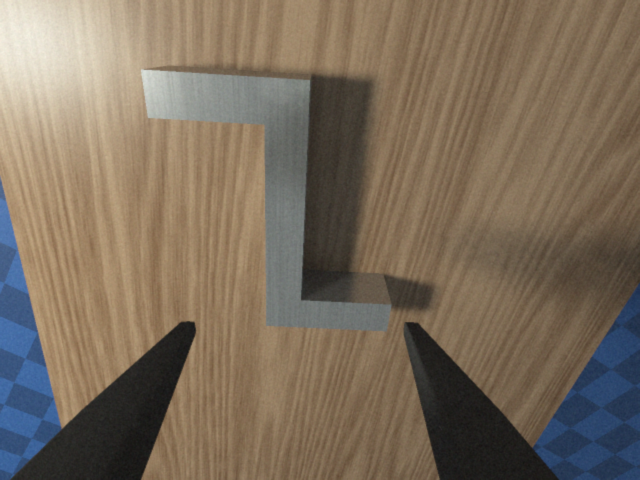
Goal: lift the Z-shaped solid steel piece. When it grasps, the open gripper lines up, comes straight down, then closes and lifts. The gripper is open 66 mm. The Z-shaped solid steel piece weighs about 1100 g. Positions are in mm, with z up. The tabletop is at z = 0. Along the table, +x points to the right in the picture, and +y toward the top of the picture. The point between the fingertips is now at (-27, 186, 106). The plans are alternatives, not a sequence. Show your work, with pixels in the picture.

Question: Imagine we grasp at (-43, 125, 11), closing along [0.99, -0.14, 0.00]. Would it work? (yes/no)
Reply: Open fingertips: (230, 294) and (337, 307)
Their height above the table: 11 mm
Way in: a finger hits the Z-shaped solid steel piece at (344, 329).
Answer: no

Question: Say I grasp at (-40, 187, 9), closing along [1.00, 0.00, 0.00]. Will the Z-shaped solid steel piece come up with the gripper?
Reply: Open fingertips: (225, 206) and (346, 206)
Their height above the table: 9 mm
Way in: clear.
The fingers overlap it by 23 mm from their tips.
Width at the pads: 19 mm
Once gripped, the pads press on it head-on.
Weight: about 1100 g
Center of mass: (287, 209), 1 mm horizontally from the middle of where it's gripped
The pads can hold that.
Answer: Yes

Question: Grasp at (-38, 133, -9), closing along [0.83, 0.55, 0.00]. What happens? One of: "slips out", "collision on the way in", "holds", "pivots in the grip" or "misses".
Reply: Open fingertips: (253, 295) and (336, 247)
Their height above the table: -9 mm
Way in: a finger hits the table at (253, 305).
Answer: collision on the way in

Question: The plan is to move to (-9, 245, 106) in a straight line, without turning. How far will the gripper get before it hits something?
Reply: Path of the gripper's tip: (299, 326) to (368, 136)
Height above the table: 106 mm to 106 mm
Nothing is in the way.
Answer: All the way

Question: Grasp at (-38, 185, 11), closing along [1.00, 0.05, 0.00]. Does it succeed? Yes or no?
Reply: Open fingertips: (227, 213) and (349, 208)
Their height above the table: 11 mm
Way in: clear.
The fingers overlap it by 21 mm from their tips.
Width at the pads: 19 mm
Once gripped, the pads press on it about 5° from head-on.
Weight: about 1100 g
Center of mass: (287, 209), 3 mm horizontally from the middle of where it's gripped
The pads can hold that.
Answer: Yes

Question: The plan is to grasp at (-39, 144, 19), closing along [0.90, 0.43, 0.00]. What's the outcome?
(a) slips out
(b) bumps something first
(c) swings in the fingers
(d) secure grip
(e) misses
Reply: Open fingertips: (238, 302) and (340, 260)
Their height above the table: 19 mm
Way in: clear.
The fingers overlap it by 13 mm from their tips.
Width at the pads: 24 mm
Once gripped, the pads press on it about 25° from head-on.
Weight: about 1100 g
Center of mass: (287, 209), 45 mm horizontally from the middle of where it's gripped
That's more twist than the pads can resist.
Answer: c
